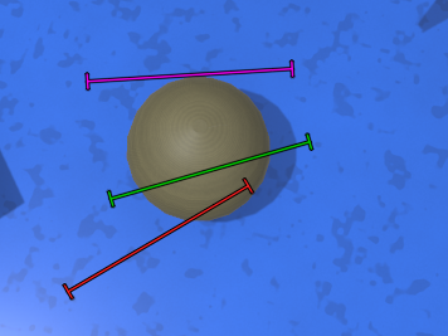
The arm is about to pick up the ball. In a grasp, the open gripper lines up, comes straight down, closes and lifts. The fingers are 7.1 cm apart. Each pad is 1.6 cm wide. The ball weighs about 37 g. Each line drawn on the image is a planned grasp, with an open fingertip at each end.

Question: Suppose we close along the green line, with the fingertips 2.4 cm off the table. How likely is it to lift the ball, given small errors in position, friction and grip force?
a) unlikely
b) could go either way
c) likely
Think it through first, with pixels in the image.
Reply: Open fingertips: (110, 198) and (309, 141)
Way in: clear.
The fingers overlap it by 2.5 cm from their tips.
Width at the pads: 4.8 cm
Once gripped, the pads press on it head-on.
Weight: about 37 g
Center of mass: (198, 149), 0.8 cm horizontally from the middle of where it's gripped
The pads can hold that.
Answer: c
